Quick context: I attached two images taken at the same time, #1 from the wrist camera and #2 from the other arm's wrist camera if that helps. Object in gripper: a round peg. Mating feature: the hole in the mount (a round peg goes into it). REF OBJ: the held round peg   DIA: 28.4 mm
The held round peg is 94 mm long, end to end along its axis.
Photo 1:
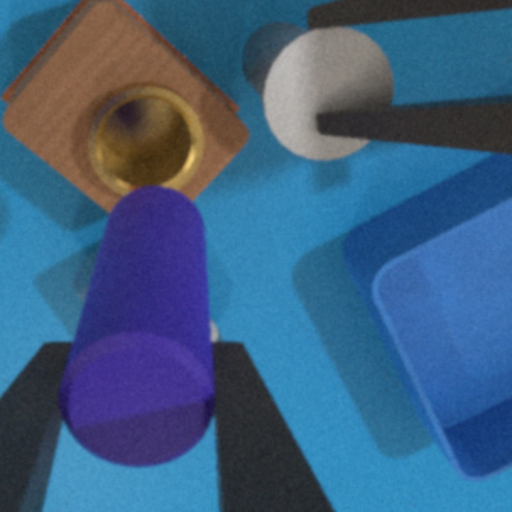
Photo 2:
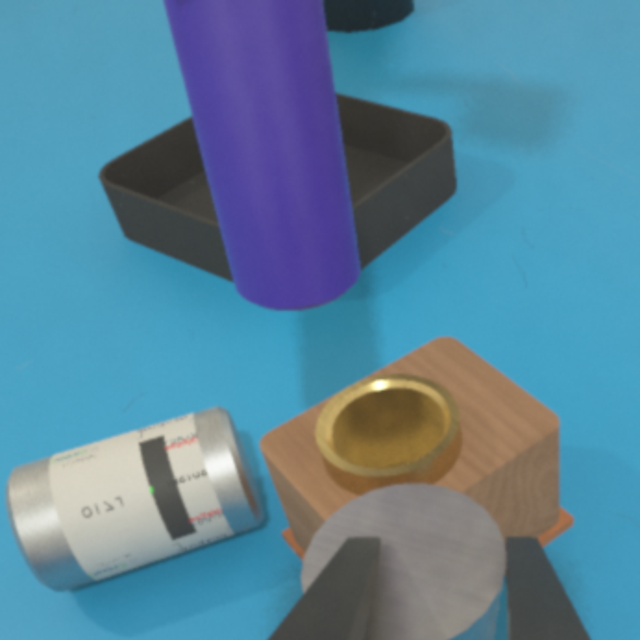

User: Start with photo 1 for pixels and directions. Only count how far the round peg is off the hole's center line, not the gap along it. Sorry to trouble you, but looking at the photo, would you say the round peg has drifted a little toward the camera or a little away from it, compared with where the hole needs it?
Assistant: away

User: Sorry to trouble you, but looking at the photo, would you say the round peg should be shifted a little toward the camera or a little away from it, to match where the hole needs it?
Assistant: toward

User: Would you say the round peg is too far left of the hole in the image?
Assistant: Yes

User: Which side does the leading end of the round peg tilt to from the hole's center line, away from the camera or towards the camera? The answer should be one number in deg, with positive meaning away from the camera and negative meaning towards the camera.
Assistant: +2

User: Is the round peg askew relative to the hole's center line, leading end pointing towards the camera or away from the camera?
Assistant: Away
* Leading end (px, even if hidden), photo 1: [155, 231]
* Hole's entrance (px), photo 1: [146, 144]
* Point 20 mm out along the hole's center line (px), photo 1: [151, 161]
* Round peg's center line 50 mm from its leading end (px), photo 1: [147, 304]
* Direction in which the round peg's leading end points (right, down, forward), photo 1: [0.00, -0.36, 0.93]
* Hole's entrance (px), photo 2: [387, 422]
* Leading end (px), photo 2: [299, 283]
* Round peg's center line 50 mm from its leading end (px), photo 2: [254, 51]
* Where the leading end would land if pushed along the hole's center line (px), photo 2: [336, 417]
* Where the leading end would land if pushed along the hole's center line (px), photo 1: [144, 186]
